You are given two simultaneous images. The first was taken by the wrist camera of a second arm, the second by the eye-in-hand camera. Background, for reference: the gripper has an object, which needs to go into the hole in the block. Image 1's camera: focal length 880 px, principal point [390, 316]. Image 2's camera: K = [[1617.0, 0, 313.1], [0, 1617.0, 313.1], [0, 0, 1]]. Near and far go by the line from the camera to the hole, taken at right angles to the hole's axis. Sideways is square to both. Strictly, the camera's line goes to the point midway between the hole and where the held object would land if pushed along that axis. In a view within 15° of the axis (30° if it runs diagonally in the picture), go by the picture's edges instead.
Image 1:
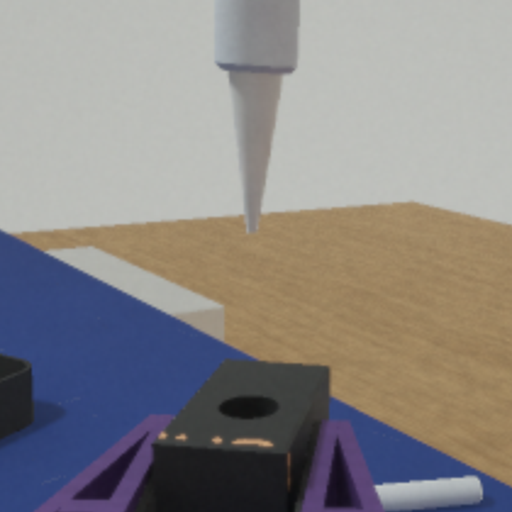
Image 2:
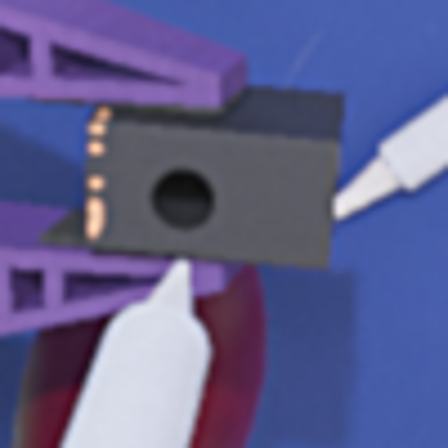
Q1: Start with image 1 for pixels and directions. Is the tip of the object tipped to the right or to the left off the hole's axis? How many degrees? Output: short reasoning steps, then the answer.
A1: Tip at [251, 232]
30 mm back along its center line: [257, 22]
If it were straight, that would be at [249, 21]
The difference has a component of 7.9 px to the right
At about 7.2 px/mm, that's 7.9 / 7.2 = 1.1 mm
Its rear end leans asin(1.1 / 30) = 2° that way, so its tip points to the left
Answer: left, 2°
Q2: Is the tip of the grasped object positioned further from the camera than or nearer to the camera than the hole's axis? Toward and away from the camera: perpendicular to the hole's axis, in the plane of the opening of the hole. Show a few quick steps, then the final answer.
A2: Image 1: tip at [251, 232], hole at [249, 407]
Image 2: tip at [182, 267], hole at [183, 199]
Let g be the gap along the axis, d the offset away from image 1's camera, and s the offset to the right in image 1
s ≈ 0.8 mm
In image 1 it looks 26.1 mm out along the axis: 0.92 g + 0.38 d = 26.1
In image 2 it looks 3.1 mm across the axis (right is positive): 0.84 d + 0.54 s = 3.1
Solving: g = 27.1 mm, d = 3.2 mm
Answer: further
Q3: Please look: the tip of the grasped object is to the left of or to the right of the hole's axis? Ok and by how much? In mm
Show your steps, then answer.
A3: Tip at [251, 232], hole at [249, 407]
Gap along the axis ≈ 26.9 mm
Pushed straight in, it lands at [254, 399]
Its miss has a component of 4.9 px to the right
Scale that way ≈ 6.44 px/mm
Offset = 4.9 / 6.44 = 0.8 mm
Answer: right, 0.8 mm
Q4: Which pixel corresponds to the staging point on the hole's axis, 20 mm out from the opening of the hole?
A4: [247, 282]
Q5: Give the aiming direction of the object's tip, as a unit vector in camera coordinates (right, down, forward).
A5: [-0.07, 0.96, 0.28]
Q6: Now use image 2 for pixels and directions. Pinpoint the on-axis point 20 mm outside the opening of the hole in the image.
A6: [164, 247]
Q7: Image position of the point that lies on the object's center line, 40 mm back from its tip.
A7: [136, 414]
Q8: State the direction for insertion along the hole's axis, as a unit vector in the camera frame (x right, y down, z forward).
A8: [0.05, -0.38, 0.92]
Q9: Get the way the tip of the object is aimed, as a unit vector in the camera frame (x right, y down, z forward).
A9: [0.05, -0.41, 0.91]
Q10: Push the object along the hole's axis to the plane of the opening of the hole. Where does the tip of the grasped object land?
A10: [205, 201]
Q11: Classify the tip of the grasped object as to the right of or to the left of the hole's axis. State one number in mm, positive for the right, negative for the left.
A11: 3.1
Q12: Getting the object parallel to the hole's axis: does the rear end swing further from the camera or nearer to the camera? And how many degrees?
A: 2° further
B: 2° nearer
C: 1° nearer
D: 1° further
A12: B
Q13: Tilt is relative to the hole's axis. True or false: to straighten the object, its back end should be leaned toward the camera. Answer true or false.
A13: true
